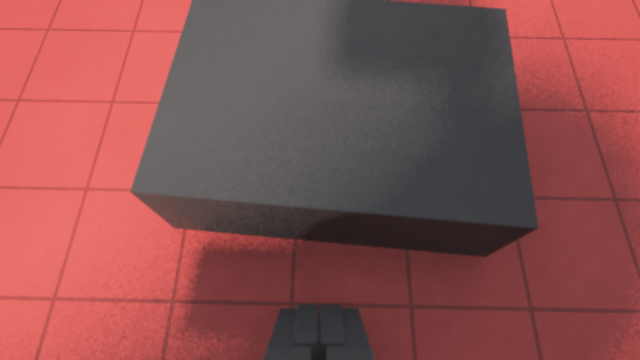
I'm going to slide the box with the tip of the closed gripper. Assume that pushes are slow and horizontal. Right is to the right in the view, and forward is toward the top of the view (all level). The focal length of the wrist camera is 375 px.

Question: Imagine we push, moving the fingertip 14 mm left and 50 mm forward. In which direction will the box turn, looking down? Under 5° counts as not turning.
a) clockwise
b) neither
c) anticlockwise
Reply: a

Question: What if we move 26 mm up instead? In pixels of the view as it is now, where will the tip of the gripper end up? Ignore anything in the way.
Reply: (319, 317)

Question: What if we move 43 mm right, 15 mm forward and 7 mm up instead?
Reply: (462, 269)

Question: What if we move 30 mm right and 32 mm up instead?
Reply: (455, 315)

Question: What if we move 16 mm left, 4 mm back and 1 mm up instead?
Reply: (265, 337)
